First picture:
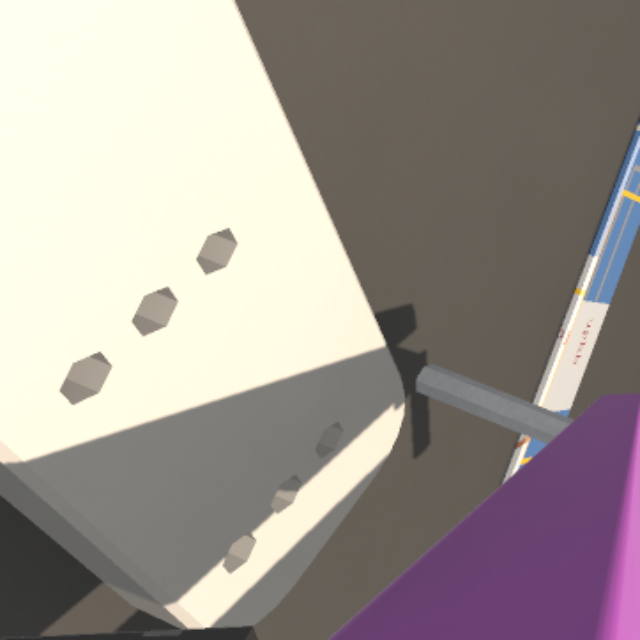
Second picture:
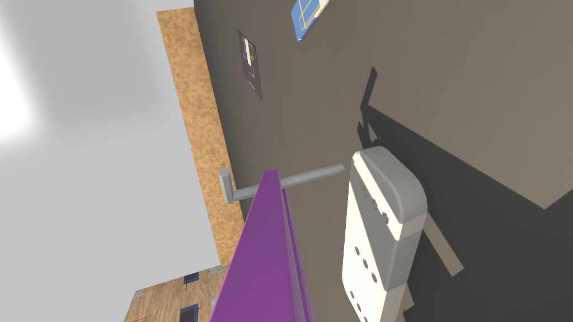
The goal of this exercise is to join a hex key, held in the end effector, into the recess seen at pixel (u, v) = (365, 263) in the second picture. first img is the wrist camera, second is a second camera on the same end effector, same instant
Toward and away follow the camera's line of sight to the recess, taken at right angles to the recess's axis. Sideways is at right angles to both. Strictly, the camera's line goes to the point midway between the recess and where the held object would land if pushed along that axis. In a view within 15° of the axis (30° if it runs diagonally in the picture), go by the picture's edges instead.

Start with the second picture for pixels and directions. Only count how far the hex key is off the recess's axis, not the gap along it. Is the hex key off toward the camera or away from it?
toward
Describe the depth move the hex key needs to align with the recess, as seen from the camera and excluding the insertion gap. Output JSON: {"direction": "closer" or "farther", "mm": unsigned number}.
{"direction": "farther", "mm": 18}
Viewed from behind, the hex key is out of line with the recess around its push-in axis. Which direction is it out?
Clockwise
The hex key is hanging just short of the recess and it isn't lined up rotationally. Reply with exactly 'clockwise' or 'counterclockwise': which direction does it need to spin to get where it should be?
counterclockwise
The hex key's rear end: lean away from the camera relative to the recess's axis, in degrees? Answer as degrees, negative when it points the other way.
0
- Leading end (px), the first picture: [423, 377]
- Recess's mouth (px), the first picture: [155, 311]
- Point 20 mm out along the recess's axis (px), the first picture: [347, 389]
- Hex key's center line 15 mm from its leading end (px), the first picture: [524, 417]
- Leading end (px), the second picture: [342, 167]
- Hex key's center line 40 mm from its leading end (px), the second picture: [248, 192]
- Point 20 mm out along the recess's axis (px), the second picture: [323, 278]
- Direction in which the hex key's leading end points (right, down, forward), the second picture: [0.95, -0.23, 0.22]
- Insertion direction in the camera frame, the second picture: [0.95, -0.23, 0.22]
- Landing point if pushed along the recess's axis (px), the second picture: [349, 165]
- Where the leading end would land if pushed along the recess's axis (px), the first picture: [403, 369]
